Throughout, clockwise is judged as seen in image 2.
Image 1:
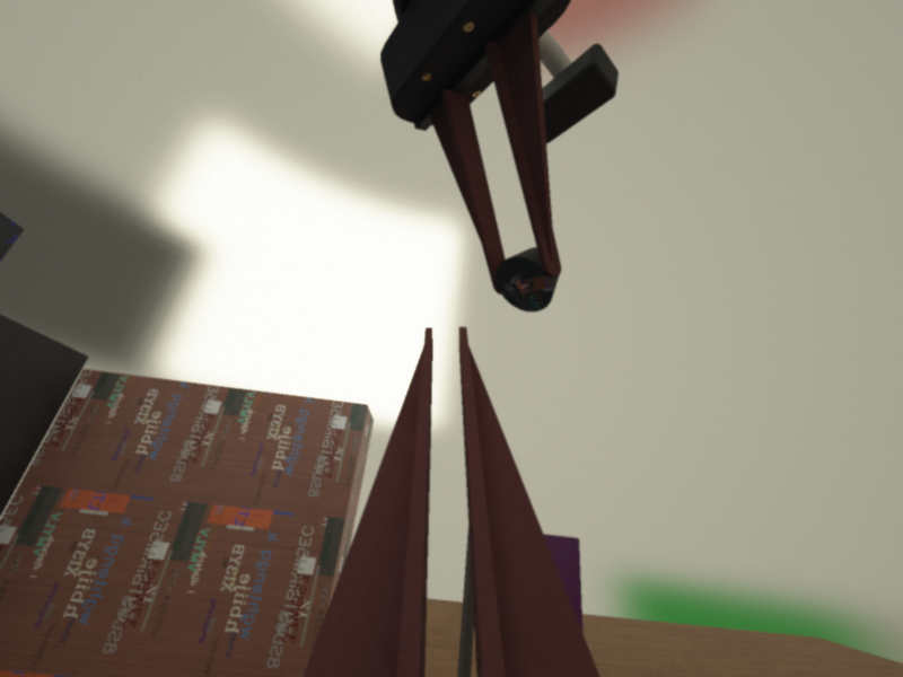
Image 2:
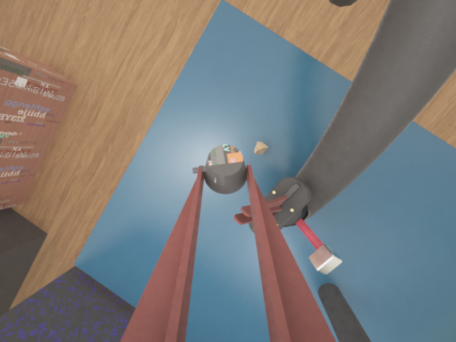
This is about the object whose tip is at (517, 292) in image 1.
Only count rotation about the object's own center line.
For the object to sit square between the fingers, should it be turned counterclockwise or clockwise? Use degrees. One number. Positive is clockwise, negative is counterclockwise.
+8
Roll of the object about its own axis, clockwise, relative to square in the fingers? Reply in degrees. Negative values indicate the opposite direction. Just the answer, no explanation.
-8
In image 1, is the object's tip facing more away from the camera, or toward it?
toward
